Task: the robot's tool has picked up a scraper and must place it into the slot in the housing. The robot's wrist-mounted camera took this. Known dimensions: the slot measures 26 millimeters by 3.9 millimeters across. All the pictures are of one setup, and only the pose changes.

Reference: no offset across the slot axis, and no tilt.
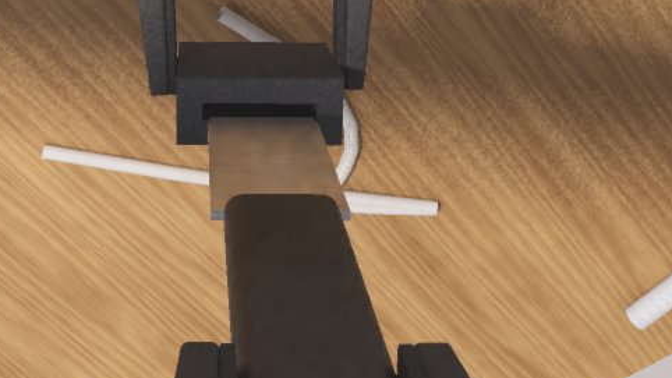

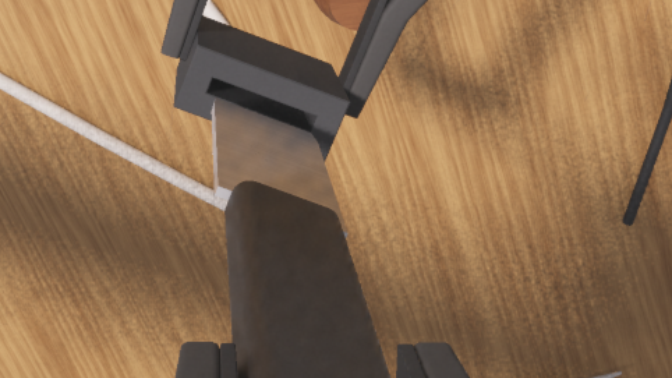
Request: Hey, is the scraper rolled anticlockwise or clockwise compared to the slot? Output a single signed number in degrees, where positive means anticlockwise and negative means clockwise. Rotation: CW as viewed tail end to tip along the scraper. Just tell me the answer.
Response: 0
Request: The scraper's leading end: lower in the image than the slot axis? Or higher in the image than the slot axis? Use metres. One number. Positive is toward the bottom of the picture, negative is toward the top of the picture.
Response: 0.000
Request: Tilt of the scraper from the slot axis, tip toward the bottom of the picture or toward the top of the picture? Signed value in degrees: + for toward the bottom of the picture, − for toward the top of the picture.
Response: 0
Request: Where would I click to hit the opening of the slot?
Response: (262, 104)
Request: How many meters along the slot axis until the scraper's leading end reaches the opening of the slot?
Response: Unclear when looking along the axis: roughly 0.008 to 0.037 m. A side view would settle it.

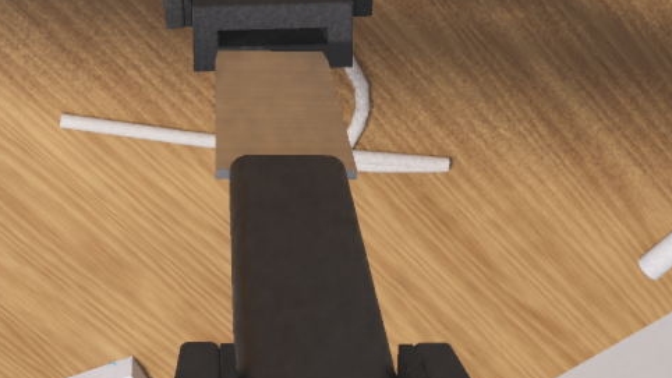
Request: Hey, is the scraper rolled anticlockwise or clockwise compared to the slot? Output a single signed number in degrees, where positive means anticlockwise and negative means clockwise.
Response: -2
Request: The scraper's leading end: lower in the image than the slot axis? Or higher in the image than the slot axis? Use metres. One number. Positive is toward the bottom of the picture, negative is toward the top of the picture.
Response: -0.001
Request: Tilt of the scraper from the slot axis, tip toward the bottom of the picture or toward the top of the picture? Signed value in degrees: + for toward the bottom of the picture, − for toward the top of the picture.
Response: -7
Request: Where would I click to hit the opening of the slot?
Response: (273, 37)
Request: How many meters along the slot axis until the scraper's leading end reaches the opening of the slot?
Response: Unclear when looking along the axis: roughly 0.018 to 0.048 m. A side view would settle it.

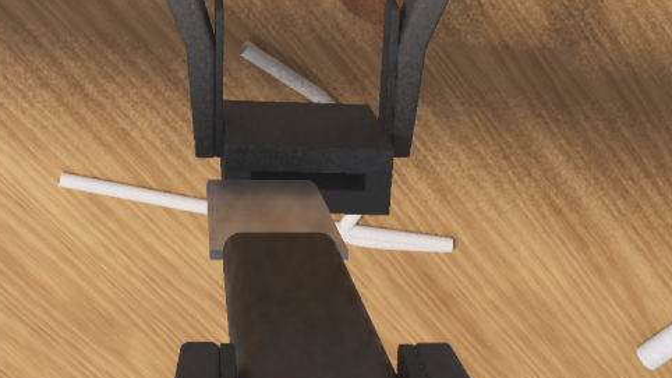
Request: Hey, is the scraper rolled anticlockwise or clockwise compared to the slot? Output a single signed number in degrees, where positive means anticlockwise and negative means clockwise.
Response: +2
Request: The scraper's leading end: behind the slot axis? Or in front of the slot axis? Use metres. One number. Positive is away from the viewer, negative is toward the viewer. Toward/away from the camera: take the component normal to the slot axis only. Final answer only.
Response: -0.003
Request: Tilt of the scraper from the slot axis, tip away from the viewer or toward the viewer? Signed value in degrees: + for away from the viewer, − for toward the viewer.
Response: +6
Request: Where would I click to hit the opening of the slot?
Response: (308, 180)
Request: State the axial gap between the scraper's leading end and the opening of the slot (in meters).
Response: 0.002

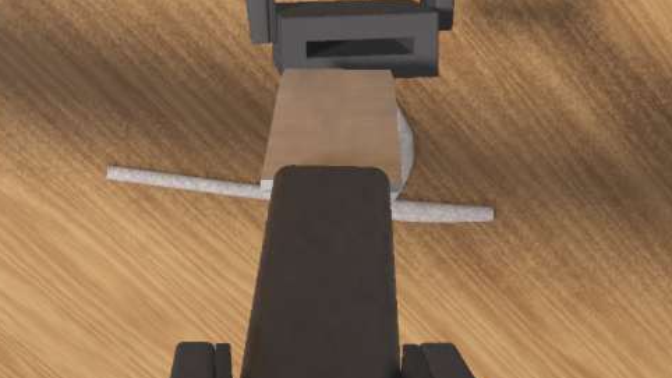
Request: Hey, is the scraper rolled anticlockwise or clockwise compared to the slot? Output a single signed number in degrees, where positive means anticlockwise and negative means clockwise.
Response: -1
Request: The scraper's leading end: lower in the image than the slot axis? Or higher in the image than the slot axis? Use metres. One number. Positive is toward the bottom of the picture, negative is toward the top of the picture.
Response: +0.002
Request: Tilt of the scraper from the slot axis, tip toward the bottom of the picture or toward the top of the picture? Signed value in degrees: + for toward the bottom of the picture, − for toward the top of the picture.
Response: -9
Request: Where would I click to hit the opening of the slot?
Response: (360, 47)
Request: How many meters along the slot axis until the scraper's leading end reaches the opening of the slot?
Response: Unclear when looking along the axis: roughly 0.024 to 0.055 m. A side view would settle it.

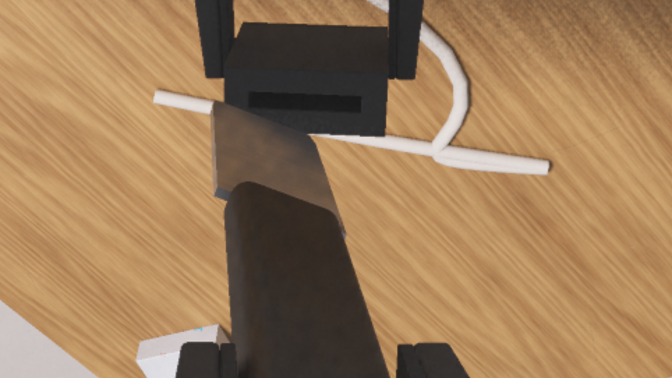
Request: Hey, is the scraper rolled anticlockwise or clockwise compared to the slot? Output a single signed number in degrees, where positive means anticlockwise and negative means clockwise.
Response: -21
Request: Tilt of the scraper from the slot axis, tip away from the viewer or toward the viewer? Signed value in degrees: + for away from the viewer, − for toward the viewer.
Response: +6
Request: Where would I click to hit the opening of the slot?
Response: (304, 102)
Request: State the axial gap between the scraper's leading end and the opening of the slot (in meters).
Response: 0.014

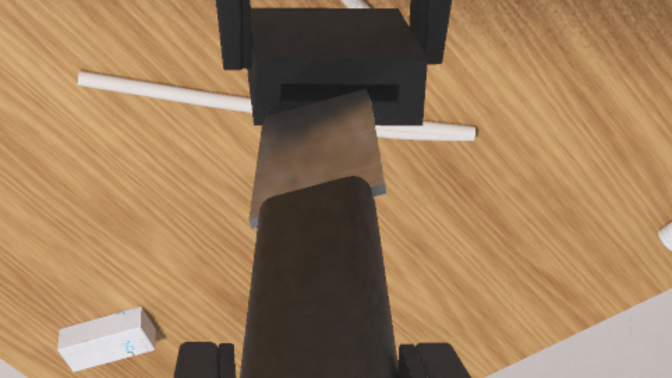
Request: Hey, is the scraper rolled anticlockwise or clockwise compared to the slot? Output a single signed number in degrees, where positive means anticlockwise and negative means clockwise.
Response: +18
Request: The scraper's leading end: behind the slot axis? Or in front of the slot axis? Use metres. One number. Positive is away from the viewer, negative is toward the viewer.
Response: +0.001
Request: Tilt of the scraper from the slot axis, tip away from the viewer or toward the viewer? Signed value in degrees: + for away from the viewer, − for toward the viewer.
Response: +6
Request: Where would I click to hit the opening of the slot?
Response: (340, 93)
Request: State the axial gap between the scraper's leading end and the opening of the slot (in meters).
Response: 0.001
